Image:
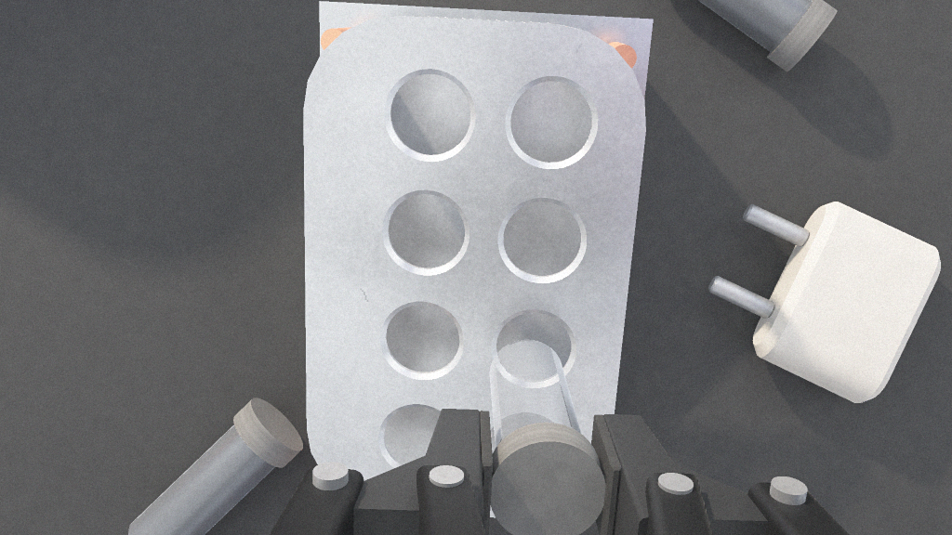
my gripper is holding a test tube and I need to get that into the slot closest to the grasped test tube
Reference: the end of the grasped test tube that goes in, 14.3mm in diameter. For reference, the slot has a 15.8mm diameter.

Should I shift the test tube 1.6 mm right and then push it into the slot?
Not yet. Tilt the test tube's back end 5° left, pivoting on its tip. Then make that move, and push it straight in.

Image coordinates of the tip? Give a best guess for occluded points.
(525, 371)

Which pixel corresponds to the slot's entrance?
(533, 349)

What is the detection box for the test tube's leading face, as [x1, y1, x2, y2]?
[493, 341, 558, 400]

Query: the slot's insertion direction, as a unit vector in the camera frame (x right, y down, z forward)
[0.07, -0.29, 0.95]

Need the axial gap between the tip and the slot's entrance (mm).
11.2

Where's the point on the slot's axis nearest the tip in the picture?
(533, 371)

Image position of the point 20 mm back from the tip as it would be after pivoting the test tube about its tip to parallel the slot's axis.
(524, 418)

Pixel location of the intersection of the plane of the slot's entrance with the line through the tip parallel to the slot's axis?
(526, 349)

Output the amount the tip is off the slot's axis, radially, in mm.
1.6
